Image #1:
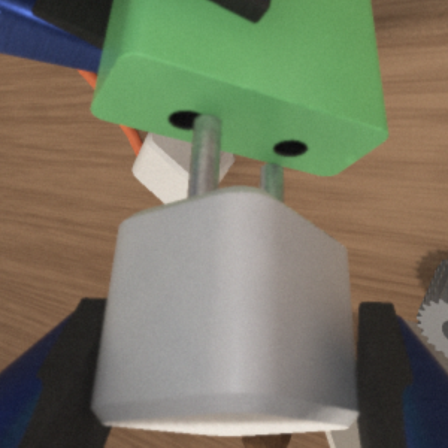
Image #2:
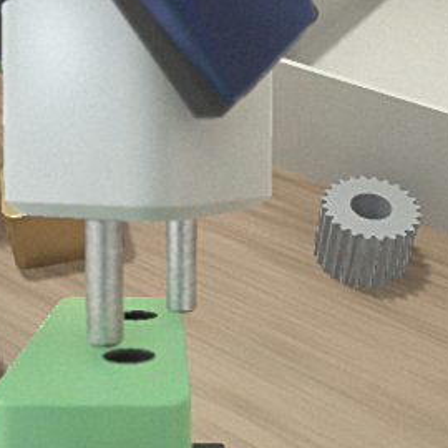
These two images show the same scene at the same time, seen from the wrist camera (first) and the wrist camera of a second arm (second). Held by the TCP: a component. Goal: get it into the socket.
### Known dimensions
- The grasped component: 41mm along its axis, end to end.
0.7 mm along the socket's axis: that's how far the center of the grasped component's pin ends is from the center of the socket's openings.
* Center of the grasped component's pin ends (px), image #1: [242, 145]
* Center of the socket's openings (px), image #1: [241, 135]
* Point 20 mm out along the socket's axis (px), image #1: [237, 254]
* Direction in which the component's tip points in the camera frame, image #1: [-0.01, -0.82, 0.57]
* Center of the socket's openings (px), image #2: [133, 333]
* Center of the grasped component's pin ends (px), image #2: [146, 325]
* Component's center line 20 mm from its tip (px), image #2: [146, 171]
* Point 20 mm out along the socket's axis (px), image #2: [132, 176]
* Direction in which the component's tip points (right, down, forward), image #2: [0.00, 1.00, 0.06]
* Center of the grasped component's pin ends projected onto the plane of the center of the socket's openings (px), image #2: [147, 330]
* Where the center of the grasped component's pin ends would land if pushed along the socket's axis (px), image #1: [242, 141]
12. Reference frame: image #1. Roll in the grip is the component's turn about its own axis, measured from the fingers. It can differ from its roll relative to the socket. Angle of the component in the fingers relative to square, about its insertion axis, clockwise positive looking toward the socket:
-30°
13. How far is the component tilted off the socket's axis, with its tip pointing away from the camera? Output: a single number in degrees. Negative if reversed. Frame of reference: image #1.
0
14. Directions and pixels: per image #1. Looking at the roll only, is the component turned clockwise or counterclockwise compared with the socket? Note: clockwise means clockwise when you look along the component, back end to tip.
Clockwise
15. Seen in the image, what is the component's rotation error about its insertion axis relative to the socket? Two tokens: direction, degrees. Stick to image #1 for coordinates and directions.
clockwise 29
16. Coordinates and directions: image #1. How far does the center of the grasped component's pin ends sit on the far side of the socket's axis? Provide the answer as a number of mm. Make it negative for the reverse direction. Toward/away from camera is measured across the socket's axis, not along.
2
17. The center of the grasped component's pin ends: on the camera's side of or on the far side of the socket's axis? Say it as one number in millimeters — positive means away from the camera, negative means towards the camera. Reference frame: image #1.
2
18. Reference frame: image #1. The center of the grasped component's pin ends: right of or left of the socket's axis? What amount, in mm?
0 mm
